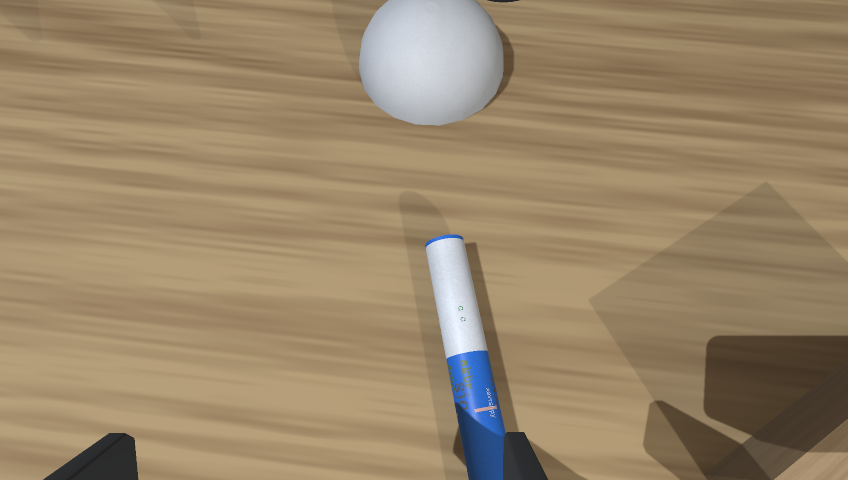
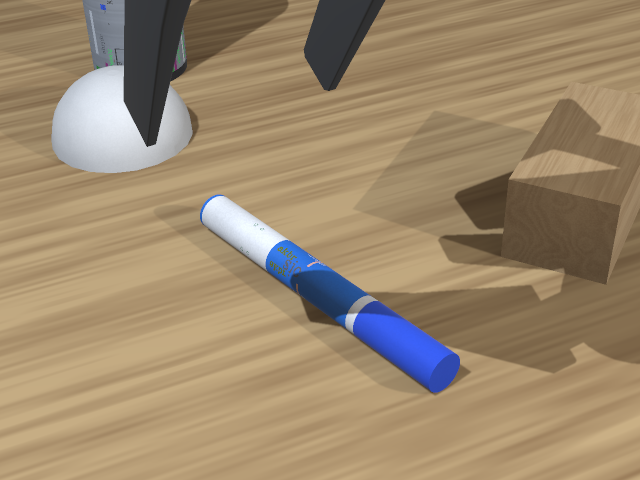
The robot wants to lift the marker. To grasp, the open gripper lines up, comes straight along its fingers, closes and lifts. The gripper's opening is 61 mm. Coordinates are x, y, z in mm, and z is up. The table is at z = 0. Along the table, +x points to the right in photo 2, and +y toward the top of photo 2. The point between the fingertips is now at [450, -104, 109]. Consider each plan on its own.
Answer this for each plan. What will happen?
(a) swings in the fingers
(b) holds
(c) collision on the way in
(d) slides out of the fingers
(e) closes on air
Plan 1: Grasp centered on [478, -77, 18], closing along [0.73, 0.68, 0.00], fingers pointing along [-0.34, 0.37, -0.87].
d
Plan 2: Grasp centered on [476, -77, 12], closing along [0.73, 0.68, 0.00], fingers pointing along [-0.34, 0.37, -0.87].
b
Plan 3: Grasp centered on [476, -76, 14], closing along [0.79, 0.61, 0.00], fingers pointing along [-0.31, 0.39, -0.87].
b
